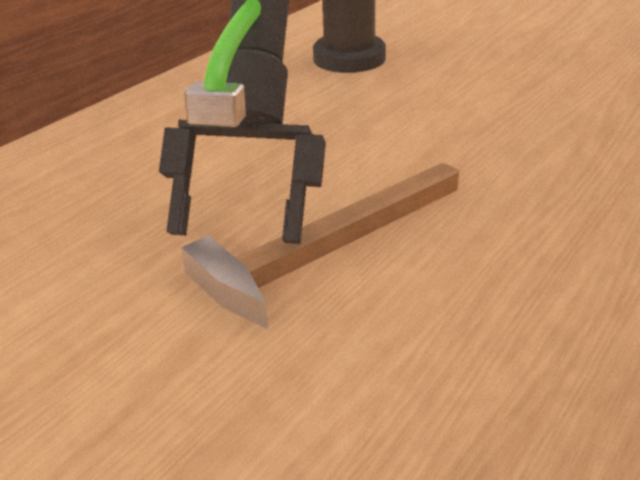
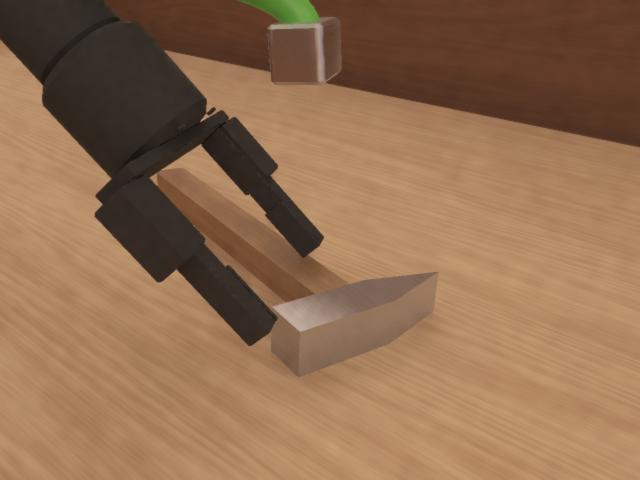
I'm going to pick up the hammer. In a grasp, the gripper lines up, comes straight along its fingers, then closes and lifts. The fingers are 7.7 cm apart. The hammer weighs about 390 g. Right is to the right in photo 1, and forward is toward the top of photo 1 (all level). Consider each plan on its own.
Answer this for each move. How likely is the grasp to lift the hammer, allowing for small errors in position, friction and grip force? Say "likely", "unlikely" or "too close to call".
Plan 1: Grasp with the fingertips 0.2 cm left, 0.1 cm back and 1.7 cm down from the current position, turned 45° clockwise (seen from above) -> likely
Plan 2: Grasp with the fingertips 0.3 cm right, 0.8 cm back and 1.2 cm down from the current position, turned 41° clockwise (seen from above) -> likely
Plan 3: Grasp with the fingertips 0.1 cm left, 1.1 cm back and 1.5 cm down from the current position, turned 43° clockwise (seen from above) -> likely
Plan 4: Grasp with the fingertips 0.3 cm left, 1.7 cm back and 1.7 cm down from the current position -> unlikely
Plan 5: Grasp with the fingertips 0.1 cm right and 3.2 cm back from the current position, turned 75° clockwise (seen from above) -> unlikely
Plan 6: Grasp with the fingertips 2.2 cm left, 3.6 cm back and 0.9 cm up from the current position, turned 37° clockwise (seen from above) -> unlikely
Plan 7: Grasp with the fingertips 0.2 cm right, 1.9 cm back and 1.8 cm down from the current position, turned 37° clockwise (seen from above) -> likely
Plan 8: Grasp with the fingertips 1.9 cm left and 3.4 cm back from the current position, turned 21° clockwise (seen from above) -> unlikely
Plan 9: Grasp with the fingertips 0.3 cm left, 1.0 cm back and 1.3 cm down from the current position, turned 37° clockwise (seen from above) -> likely
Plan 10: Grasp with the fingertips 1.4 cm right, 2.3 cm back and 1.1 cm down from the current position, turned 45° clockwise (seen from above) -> likely
